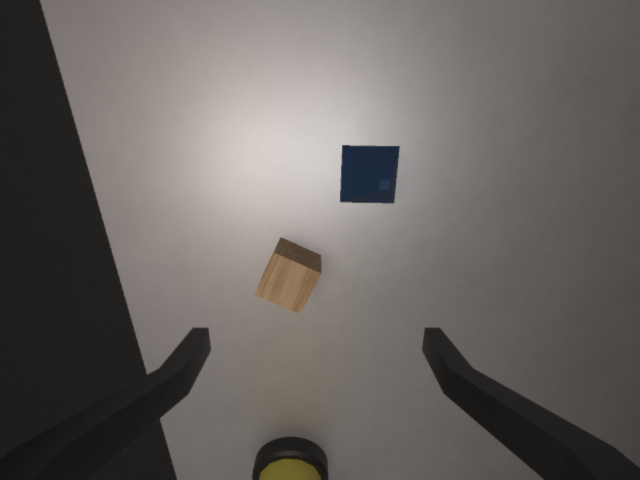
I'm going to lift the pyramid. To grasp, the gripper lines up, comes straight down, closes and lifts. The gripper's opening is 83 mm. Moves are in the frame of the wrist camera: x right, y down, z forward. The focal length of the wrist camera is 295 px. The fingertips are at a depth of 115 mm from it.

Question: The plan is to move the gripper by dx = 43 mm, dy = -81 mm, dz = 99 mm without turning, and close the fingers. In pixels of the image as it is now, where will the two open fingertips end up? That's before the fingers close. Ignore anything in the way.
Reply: (320, 181) and (434, 182)

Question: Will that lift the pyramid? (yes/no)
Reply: yes

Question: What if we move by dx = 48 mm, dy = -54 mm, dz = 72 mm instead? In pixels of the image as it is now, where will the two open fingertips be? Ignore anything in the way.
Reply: (328, 215) and (459, 216)

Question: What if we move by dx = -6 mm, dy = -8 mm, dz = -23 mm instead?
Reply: (163, 337) and (429, 337)

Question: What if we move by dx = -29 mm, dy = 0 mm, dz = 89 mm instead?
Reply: (216, 295) and (336, 295)

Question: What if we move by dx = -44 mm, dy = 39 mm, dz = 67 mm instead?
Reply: (178, 366) and (314, 366)

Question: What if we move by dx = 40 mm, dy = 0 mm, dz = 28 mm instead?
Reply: (314, 319) and (484, 319)

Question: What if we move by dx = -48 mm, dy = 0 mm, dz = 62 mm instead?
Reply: (168, 304) and (306, 304)

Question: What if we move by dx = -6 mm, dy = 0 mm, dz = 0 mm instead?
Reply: (194, 339) and (407, 339)

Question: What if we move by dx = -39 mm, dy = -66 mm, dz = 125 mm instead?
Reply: (219, 206) and (322, 206)
